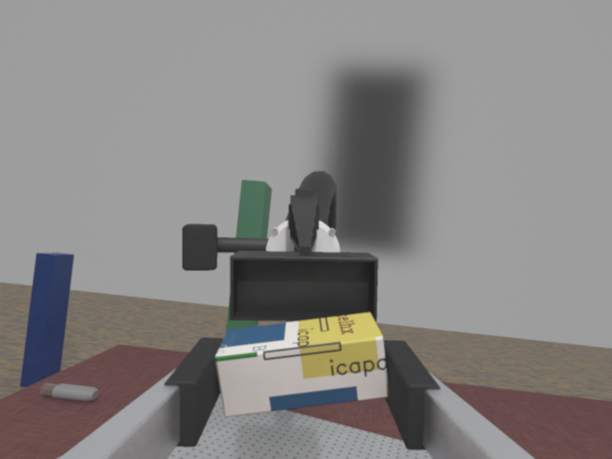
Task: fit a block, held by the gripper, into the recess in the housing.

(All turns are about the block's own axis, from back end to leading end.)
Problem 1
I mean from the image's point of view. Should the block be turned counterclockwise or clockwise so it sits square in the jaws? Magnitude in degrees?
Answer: Clockwise, 7.9°
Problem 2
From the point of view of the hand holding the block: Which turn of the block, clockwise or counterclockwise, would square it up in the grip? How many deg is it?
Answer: Clockwise, 7.9°
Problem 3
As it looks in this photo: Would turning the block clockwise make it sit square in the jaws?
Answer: Yes
